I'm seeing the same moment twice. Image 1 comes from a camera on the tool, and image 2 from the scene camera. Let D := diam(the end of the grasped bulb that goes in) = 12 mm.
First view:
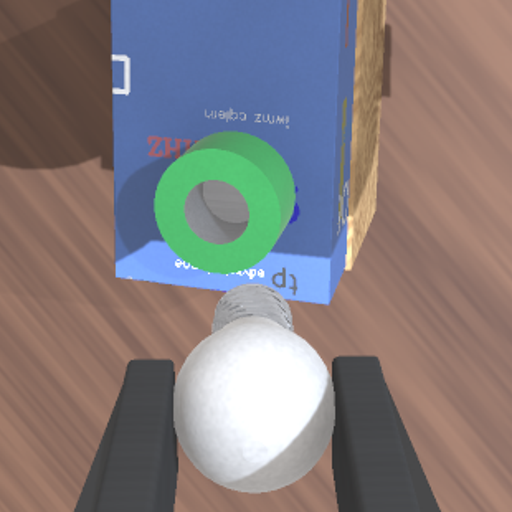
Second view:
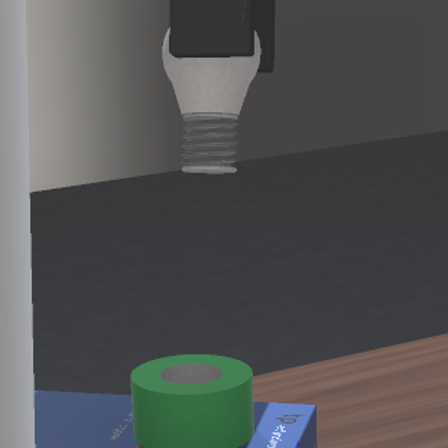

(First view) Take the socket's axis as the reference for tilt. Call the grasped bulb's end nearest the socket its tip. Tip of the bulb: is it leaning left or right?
Left.
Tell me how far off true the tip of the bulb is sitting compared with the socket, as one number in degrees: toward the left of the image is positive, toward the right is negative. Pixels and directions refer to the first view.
15°
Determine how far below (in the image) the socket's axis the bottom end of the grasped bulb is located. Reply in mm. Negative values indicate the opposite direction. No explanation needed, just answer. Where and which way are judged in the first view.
1.5
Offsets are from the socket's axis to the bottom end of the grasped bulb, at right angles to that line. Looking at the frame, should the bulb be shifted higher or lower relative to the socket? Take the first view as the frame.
Higher
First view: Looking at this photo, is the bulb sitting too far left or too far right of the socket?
It's sitting too far right.
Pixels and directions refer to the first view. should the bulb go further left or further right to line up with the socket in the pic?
further left
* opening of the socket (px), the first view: [216, 212]
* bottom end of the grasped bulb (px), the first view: [252, 317]
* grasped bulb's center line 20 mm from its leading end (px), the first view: [253, 385]
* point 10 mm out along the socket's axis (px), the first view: [200, 230]
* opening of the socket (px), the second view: [191, 373]
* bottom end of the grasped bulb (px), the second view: [209, 171]
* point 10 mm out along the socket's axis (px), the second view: [189, 327]
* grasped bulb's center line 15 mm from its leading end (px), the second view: [210, 100]
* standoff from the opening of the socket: 39.1 mm
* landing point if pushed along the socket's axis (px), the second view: [215, 347]
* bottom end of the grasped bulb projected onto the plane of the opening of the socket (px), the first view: [305, 227]
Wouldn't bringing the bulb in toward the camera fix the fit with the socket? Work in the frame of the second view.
Yes
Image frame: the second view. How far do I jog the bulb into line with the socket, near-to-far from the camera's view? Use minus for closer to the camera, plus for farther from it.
-16.5 mm
